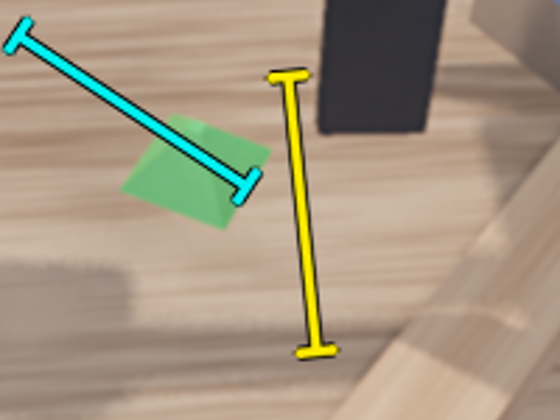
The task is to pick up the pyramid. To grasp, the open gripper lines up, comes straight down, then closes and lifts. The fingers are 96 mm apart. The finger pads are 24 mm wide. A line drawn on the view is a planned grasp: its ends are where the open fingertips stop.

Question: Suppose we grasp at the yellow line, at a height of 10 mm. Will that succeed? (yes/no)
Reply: no
